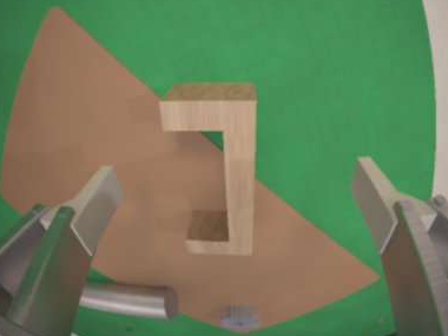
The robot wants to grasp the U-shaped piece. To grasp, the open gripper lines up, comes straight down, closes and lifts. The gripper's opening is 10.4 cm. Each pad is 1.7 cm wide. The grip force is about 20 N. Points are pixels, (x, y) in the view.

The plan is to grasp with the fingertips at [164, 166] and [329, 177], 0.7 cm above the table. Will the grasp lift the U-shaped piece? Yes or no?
Yes
